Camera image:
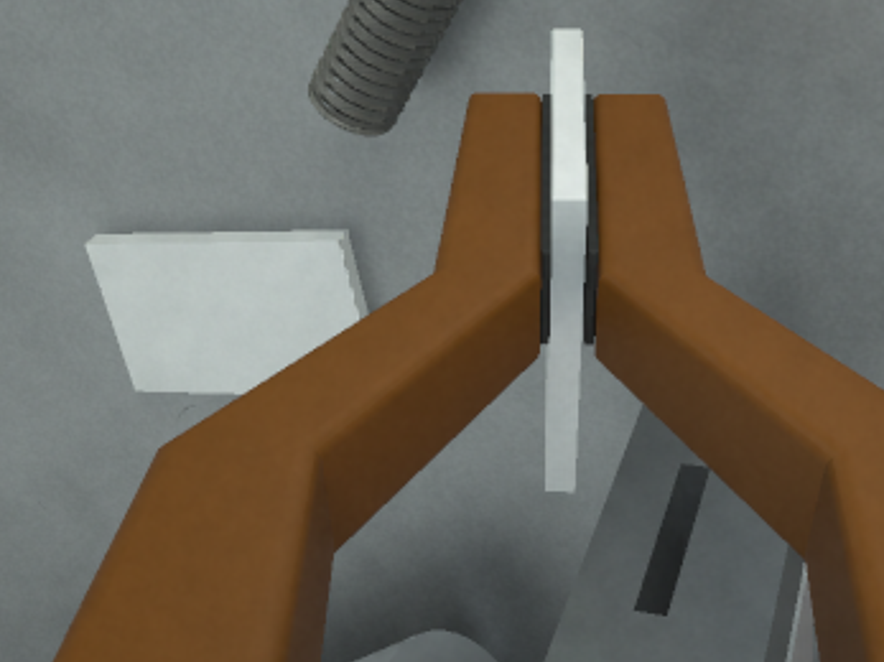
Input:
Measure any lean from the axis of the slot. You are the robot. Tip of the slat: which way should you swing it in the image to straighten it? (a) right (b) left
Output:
a

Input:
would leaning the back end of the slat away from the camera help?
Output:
yes

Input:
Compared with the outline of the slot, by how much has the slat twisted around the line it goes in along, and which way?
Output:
Anticlockwise, 16°.

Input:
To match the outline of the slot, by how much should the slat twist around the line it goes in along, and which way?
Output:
Clockwise, 16°.

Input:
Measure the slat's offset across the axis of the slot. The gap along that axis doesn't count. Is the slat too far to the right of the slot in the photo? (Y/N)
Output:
N

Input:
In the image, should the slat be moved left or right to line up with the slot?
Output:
Right

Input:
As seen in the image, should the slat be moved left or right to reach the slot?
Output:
Right

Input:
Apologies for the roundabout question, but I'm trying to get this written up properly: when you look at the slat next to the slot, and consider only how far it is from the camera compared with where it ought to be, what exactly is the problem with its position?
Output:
It's too far from the camera

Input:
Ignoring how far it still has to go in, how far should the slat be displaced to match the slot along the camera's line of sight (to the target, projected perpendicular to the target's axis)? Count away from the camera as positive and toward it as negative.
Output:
-1.9 mm
